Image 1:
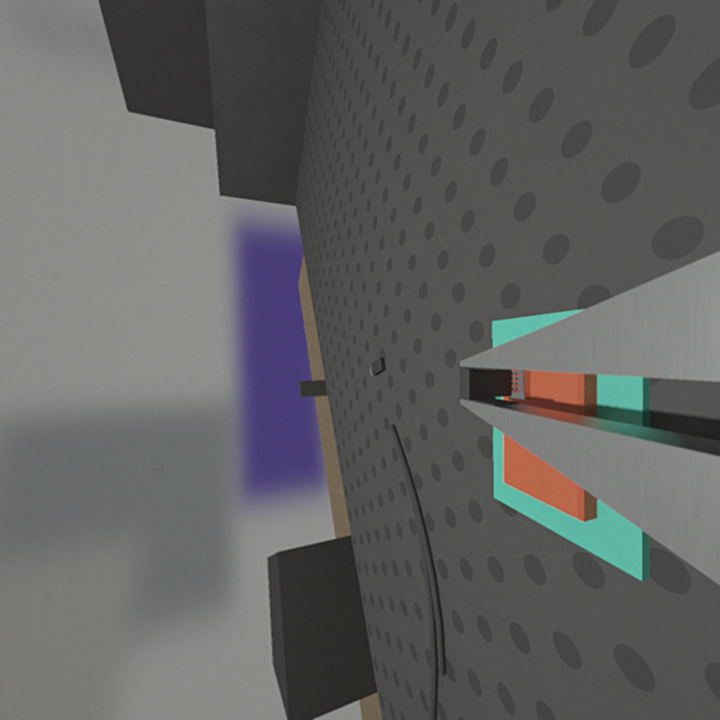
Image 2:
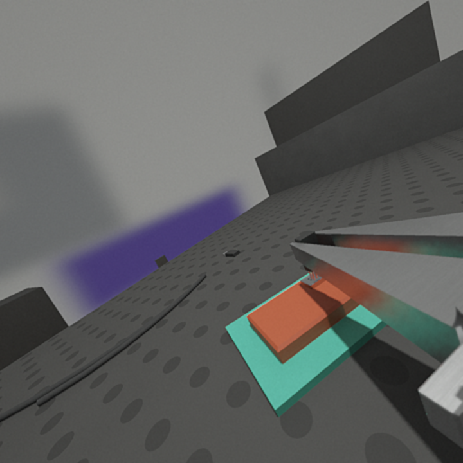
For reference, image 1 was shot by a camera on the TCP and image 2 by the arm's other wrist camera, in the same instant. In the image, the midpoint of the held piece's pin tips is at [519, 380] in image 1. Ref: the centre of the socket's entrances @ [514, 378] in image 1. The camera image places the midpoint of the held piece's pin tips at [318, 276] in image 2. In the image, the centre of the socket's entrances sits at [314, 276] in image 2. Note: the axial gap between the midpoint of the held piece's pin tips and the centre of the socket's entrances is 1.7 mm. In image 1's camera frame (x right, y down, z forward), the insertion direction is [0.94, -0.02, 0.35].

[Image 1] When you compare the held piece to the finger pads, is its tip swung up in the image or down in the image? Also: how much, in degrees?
0°
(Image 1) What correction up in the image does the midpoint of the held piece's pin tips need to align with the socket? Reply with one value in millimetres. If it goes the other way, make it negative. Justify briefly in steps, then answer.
Tip at [519, 380], socket at [514, 378]
Gap along the axis ≈ 1.7 mm
Pushed straight in, it lands at [521, 380]
Its miss has a component of 1.9 px down in the image
Scale that way ≈ 2.03 px/mm
Offset = 1.9 / 2.03 = 0.9 mm
Final answer: +0.9
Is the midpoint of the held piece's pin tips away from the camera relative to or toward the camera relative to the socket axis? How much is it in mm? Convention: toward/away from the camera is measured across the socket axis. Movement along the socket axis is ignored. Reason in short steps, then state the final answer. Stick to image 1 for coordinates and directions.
Image 1: tip at [519, 380], socket at [514, 378]
Image 2: tip at [318, 276], socket at [314, 276]
Let g be the gap along the axis, d the offset away from image 1's camera, and s the offset downward in image 1
s ≈ 0.9 mm
In image 1 it looks -2.1 mm out along the axis: 0.7 g + 0.72 d = -2.1
In image 2 it looks 2.2 mm across the axis (right is positive): -0.64 d - 0.76 s = 2.2
Solving: g = 1.6 mm, d = -4.5 mm
Final answer: Toward, 4.5 mm
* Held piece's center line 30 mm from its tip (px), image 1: [470, 383]
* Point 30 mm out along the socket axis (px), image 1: [464, 381]
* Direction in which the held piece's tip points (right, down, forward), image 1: [0.92, -0.03, 0.39]
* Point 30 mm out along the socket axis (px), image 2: [301, 240]
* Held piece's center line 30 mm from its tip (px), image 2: [306, 240]
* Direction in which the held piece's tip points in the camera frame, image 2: [0.38, 0.89, 0.23]
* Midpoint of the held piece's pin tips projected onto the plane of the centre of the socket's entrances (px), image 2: [318, 277]
